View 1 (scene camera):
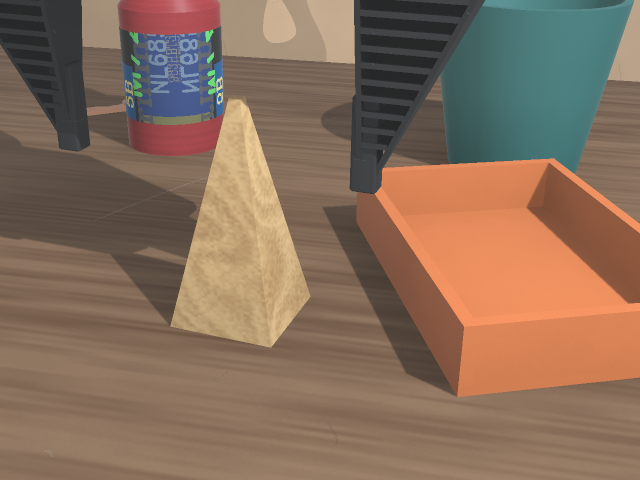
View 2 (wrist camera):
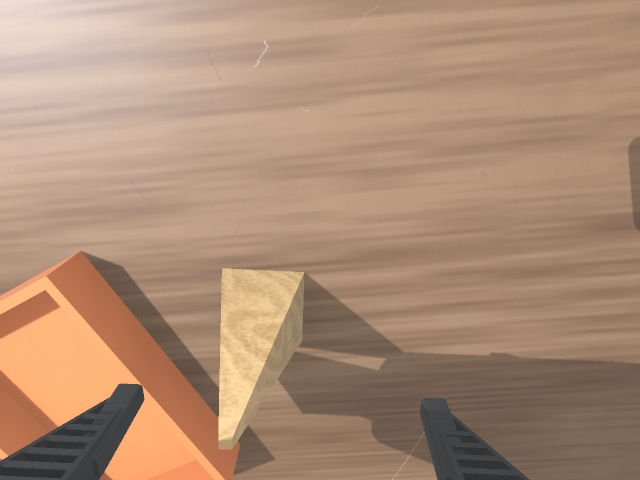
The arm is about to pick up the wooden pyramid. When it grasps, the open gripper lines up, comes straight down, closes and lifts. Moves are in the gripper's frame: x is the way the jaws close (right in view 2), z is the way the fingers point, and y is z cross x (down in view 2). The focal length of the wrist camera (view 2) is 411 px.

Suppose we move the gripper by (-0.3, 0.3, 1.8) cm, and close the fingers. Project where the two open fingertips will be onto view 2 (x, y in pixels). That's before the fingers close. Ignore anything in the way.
(157, 360) and (400, 372)

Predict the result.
It's held firmly, and lifts cleanly.

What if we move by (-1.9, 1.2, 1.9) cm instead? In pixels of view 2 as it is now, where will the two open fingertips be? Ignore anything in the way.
(118, 376) and (354, 388)

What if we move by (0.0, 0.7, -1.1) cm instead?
(133, 435) and (425, 449)

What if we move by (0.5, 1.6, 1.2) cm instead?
(178, 403) and (422, 415)
